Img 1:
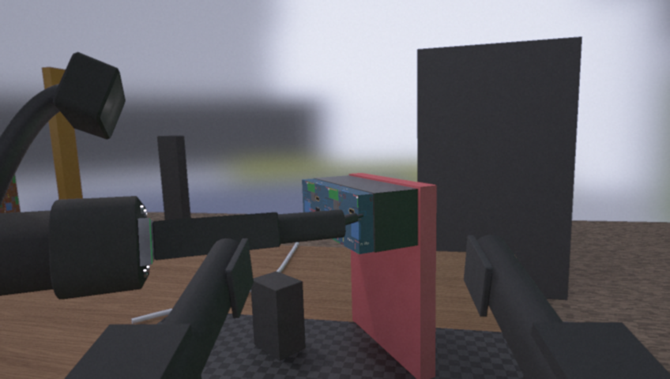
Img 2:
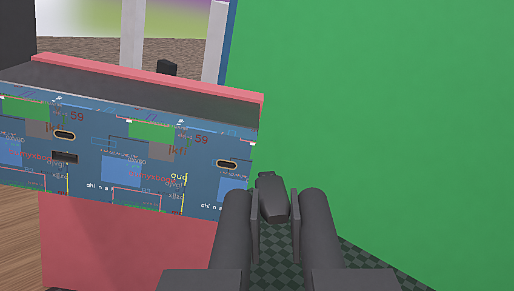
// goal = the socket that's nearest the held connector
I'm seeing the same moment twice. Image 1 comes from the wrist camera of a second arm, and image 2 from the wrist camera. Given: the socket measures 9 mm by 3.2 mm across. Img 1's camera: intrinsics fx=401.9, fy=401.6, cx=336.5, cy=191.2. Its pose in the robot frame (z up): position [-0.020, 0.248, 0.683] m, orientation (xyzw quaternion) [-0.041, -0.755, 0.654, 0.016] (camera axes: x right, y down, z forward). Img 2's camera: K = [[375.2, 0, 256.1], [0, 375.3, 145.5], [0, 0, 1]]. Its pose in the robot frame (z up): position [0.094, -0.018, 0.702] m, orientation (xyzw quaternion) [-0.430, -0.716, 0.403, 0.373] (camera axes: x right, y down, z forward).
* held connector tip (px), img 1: [360, 215]
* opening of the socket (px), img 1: [351, 211]
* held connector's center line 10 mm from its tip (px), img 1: [350, 218]
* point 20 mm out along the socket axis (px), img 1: [329, 213]
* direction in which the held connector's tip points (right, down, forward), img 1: [0.82, -0.20, 0.53]
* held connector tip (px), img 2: [266, 173]
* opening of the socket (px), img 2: [226, 164]
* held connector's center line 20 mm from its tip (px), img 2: [273, 199]
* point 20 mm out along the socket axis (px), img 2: [221, 185]
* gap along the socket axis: 1.8 mm
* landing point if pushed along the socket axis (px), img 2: [266, 171]
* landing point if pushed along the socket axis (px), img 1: [362, 215]
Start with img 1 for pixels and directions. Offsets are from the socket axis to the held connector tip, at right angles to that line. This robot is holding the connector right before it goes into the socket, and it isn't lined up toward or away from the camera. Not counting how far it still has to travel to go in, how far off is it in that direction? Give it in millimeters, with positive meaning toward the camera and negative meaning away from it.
+19.1 mm
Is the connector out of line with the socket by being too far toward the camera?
Yes
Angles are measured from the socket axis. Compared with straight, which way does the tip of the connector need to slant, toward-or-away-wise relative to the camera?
Toward the camera
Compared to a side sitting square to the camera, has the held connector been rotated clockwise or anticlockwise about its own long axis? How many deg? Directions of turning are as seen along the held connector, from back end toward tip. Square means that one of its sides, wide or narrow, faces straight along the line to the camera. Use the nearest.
Can't tell exactly from this view: probably between 38.0° clockwise and 6.0° anticlockwise. I'd look again from closer, or from another side.
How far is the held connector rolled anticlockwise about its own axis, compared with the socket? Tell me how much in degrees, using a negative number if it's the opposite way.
12.9
